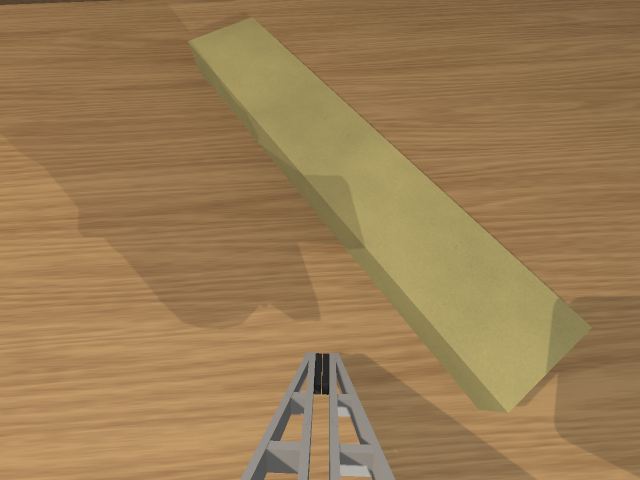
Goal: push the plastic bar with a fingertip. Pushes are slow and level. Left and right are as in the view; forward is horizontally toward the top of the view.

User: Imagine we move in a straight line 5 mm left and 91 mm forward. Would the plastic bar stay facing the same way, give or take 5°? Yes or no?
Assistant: Yes
